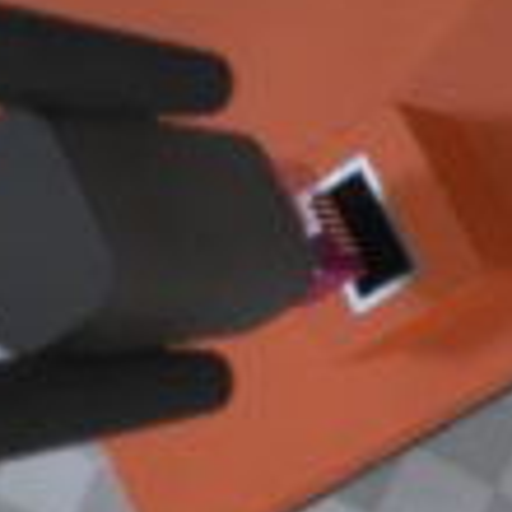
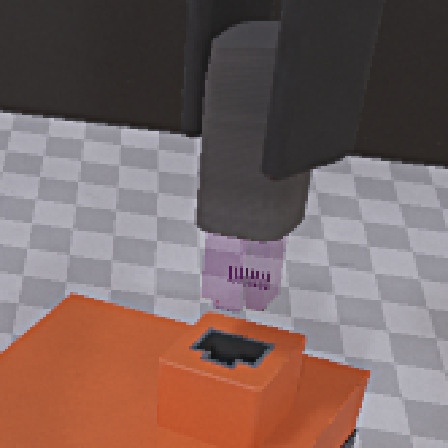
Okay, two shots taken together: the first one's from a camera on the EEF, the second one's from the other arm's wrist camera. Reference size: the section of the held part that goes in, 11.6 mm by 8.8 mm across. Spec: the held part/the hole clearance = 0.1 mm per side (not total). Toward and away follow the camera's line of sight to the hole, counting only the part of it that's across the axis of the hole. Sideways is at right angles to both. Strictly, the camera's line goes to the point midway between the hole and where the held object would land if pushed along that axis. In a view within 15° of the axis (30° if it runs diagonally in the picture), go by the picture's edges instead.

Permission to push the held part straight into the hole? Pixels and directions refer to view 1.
Yes. It's lined up and straight, so guide it straight in.
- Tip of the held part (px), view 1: (312, 234)
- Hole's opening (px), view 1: (360, 234)
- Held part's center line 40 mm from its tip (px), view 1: (65, 232)
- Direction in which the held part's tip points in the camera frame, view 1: [0.36, 0.01, 0.93]
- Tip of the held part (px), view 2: (239, 296)
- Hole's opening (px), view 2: (232, 347)
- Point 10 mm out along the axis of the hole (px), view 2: (237, 304)
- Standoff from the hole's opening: 12 mm
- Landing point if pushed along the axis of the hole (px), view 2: (232, 347)
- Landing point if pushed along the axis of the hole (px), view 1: (361, 234)
